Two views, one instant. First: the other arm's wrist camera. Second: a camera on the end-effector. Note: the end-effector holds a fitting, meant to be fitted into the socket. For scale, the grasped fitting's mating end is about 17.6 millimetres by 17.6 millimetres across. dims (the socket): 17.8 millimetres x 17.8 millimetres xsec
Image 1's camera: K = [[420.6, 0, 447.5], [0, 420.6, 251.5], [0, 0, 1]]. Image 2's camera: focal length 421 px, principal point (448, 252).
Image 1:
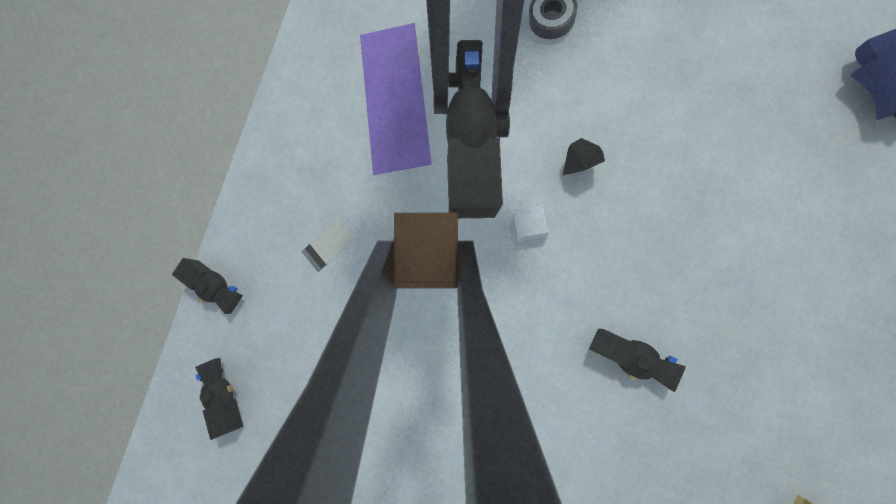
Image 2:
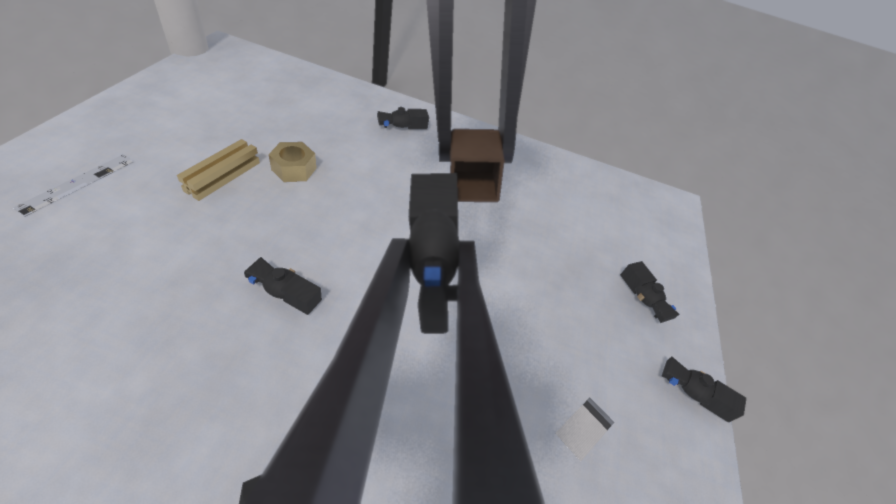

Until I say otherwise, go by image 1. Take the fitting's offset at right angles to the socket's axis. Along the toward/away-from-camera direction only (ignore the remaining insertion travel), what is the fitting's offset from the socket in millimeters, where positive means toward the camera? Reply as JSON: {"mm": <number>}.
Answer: {"mm": -3.6}
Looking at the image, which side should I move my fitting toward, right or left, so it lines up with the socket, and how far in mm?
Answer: Left, 16.5 mm
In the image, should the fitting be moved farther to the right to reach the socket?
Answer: No
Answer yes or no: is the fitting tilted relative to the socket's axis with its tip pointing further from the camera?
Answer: no
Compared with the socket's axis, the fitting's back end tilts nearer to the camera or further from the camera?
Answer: further
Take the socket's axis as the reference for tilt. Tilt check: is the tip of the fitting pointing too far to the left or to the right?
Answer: right
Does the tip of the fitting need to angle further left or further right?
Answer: Further left
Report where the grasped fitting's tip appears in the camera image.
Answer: (474, 213)
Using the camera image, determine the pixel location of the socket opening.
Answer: (427, 215)
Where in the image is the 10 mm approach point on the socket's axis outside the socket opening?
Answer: (427, 187)
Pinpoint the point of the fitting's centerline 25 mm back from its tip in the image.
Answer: (471, 145)
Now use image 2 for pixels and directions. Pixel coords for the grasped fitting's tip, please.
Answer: (434, 189)
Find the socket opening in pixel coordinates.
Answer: (476, 181)
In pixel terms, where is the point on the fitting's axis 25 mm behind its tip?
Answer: (434, 235)
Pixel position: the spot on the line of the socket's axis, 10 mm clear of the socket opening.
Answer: (477, 195)
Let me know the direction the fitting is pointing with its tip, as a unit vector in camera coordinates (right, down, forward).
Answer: [-0.02, -0.76, 0.65]
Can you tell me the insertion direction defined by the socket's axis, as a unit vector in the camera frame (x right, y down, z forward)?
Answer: [0.01, -0.68, 0.73]
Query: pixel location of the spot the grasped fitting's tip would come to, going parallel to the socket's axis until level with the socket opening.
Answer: (434, 187)
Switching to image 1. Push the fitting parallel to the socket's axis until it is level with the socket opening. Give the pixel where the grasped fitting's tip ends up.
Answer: (474, 217)
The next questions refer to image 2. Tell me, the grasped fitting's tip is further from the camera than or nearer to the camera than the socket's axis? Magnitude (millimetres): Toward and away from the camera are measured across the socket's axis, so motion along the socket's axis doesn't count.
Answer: 3.0 mm further
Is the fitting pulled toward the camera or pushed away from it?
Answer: pushed
